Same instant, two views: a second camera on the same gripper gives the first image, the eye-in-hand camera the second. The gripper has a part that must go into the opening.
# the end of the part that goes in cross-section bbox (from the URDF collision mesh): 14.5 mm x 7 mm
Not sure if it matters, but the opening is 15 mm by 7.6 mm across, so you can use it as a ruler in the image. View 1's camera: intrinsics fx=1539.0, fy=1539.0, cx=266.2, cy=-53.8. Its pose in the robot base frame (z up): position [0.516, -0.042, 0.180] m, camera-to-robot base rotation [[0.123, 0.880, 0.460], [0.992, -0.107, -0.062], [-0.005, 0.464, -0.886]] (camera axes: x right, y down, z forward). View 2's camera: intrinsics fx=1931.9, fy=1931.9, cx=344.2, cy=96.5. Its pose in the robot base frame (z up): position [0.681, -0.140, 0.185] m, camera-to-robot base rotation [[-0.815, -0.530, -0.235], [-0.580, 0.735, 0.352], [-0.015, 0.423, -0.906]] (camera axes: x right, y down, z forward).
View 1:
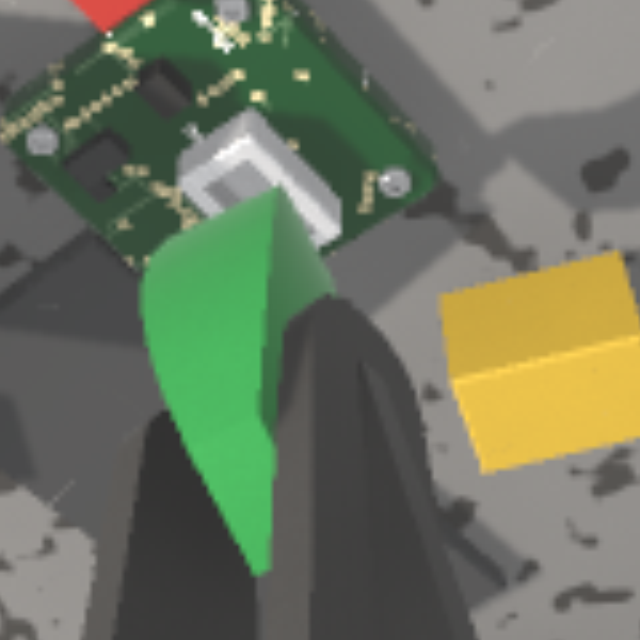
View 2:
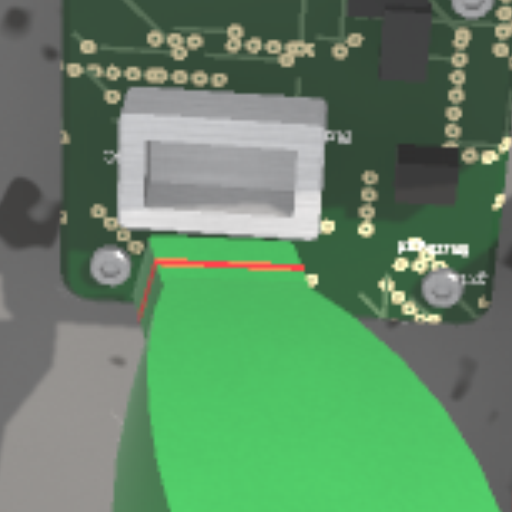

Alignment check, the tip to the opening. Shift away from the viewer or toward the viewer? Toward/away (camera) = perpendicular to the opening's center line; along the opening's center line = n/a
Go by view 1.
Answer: Away
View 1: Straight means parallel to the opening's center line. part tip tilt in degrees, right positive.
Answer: 2
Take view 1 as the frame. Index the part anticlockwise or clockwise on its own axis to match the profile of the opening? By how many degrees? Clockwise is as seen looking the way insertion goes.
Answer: Anticlockwise, 11°
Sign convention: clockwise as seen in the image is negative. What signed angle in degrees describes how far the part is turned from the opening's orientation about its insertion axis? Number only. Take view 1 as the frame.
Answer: -11
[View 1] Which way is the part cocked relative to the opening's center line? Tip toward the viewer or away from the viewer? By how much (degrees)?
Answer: Away, 20°
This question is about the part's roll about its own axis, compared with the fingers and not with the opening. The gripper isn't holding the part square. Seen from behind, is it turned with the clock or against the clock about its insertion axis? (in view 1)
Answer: It's turned with the clock.
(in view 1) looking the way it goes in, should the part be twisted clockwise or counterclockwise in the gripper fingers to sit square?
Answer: counterclockwise
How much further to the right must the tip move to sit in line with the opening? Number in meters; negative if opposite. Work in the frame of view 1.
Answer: -0.0030
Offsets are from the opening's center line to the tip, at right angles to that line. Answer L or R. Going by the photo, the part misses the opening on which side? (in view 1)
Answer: R
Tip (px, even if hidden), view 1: [283, 242]
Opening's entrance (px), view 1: [260, 209]
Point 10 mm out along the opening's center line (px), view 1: [260, 257]
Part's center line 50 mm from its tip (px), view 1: [266, 409]
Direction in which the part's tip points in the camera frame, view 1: [0.04, -0.13, 0.99]
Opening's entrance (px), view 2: [220, 179]
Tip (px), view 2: [211, 264]
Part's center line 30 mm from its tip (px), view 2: [289, 497]
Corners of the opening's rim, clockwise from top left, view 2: [145, 140], [297, 150], [293, 217], [143, 207]
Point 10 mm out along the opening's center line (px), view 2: [212, 228]
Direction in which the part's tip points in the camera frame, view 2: [-0.27, -0.58, 0.77]
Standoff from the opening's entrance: 0.0102 m
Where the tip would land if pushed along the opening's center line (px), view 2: [219, 214]
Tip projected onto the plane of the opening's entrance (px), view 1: [283, 194]
